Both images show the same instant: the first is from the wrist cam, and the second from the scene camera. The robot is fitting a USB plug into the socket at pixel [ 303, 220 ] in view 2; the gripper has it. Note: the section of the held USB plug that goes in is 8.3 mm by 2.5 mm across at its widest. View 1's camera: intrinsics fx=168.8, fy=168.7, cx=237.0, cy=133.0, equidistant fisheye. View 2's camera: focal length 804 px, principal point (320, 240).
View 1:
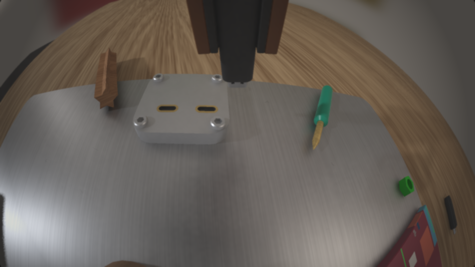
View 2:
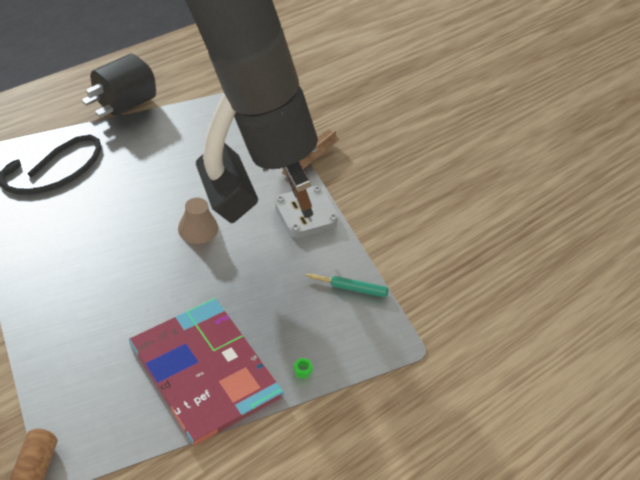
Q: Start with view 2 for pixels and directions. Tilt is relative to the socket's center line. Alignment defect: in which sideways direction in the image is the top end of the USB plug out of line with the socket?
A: Left

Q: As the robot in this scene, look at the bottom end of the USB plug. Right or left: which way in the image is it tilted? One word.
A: right

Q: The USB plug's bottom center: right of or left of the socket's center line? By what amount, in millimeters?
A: 5 mm right

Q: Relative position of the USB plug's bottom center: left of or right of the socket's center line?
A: Right

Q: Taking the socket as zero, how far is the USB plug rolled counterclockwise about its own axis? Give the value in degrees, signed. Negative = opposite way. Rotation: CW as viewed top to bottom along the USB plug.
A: -4

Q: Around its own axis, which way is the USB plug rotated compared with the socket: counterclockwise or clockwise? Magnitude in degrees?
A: 4° clockwise

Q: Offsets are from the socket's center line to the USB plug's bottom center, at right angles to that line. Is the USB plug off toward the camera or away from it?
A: toward
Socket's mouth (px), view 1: (206, 108)
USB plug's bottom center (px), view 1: (237, 85)
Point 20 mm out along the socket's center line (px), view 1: (208, 73)
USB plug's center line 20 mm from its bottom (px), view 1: (237, 49)
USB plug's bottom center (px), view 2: (309, 219)
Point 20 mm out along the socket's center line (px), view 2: (304, 204)
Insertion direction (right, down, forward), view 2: [-0.07, 0.66, 0.75]
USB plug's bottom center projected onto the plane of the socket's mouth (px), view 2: (308, 231)
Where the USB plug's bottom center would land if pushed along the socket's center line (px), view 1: (232, 110)
